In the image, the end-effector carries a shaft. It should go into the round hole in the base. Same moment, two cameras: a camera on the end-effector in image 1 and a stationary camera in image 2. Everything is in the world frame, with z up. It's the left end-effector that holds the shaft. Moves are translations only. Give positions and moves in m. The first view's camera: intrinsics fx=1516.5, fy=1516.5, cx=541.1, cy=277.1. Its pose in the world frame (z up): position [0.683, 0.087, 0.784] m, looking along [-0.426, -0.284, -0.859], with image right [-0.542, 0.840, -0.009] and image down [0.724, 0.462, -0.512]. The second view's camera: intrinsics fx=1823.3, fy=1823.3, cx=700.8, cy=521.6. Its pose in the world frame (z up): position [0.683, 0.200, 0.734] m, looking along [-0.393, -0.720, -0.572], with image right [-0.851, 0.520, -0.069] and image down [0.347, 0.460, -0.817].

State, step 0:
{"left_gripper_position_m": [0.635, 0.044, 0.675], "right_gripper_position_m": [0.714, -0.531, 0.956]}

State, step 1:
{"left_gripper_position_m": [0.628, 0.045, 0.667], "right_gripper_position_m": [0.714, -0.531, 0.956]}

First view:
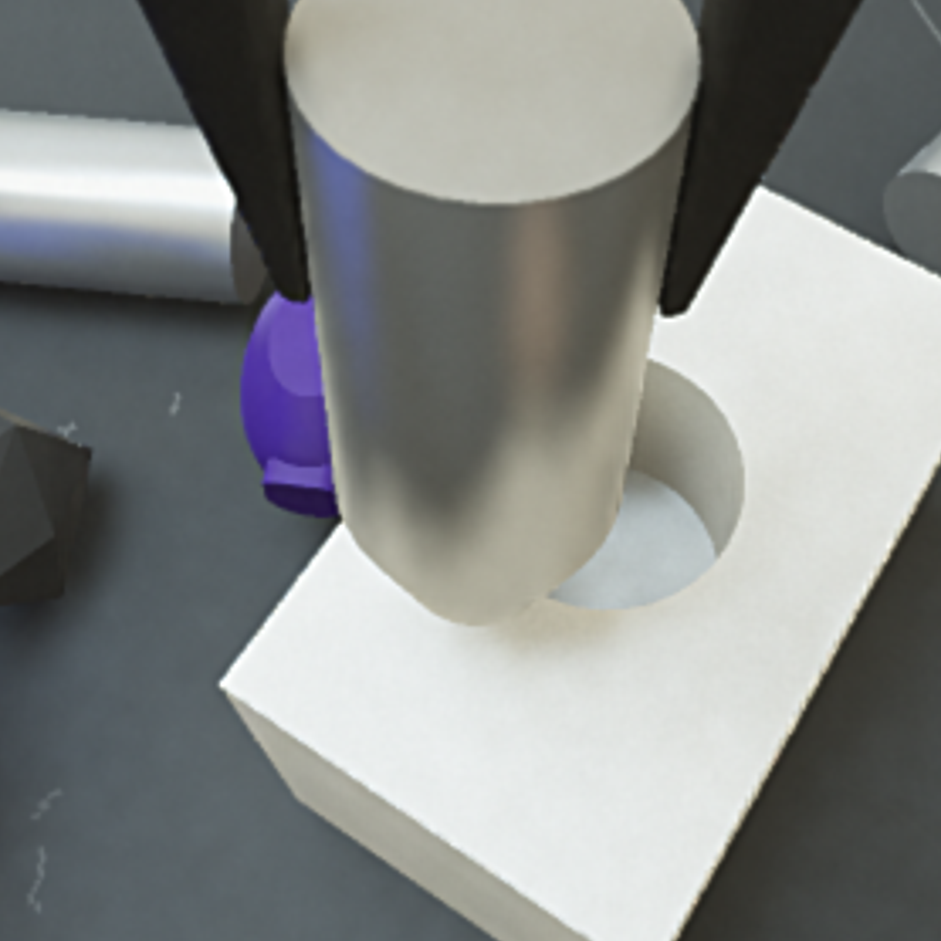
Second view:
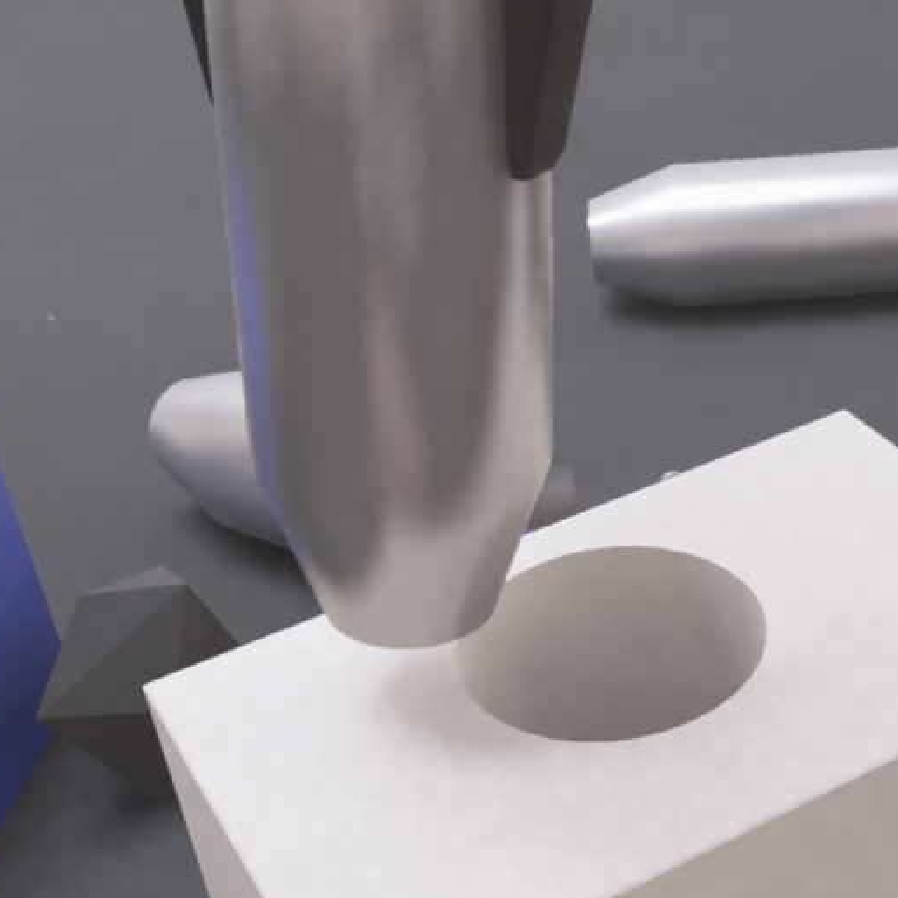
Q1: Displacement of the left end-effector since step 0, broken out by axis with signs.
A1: [-0.007, 0.001, -0.008]

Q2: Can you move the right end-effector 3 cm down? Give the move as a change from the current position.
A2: [0.000, 0.000, -0.030]

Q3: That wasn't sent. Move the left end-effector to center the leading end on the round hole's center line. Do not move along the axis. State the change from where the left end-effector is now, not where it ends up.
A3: [-0.021, 0.005, 0.000]
